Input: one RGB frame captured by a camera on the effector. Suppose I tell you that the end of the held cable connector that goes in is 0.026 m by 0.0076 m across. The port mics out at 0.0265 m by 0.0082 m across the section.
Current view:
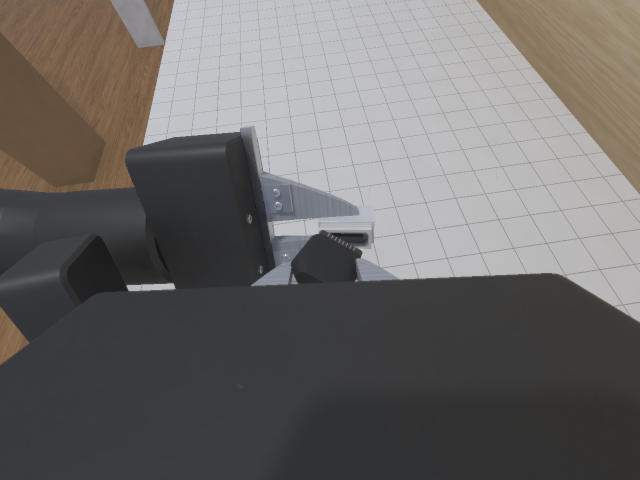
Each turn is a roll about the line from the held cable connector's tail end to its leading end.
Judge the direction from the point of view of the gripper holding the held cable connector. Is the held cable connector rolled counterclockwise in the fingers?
no

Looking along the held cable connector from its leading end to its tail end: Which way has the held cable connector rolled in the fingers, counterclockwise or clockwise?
counterclockwise

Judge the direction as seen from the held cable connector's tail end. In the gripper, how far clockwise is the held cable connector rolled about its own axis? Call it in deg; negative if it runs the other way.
24

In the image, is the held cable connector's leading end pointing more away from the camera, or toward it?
away

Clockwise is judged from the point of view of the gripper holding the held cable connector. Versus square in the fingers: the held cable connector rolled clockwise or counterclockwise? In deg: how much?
clockwise, 24 degrees
